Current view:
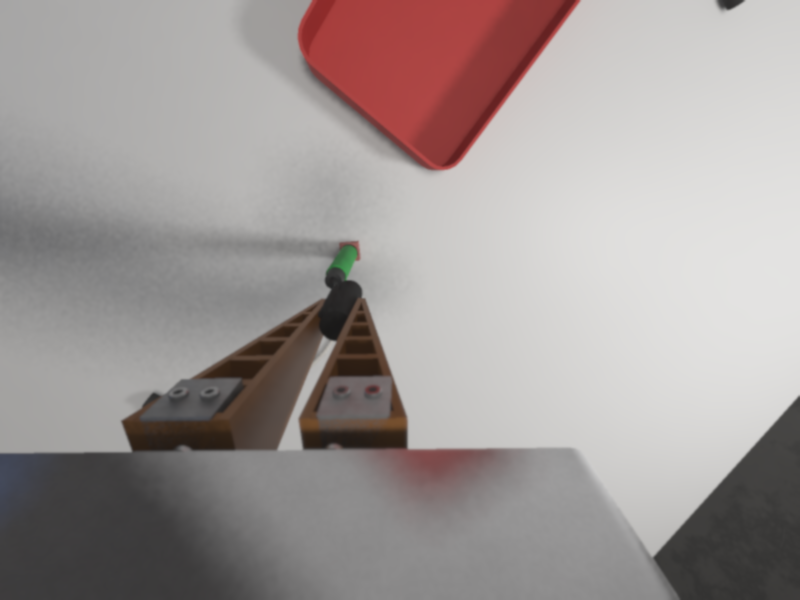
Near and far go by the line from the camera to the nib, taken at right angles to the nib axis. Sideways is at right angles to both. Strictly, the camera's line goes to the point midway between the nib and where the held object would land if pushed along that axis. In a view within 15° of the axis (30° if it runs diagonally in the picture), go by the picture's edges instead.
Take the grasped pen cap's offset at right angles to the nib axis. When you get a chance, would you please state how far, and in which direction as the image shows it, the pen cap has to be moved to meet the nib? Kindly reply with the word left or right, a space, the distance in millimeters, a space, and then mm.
left 12.3 mm
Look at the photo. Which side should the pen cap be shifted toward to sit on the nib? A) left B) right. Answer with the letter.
A
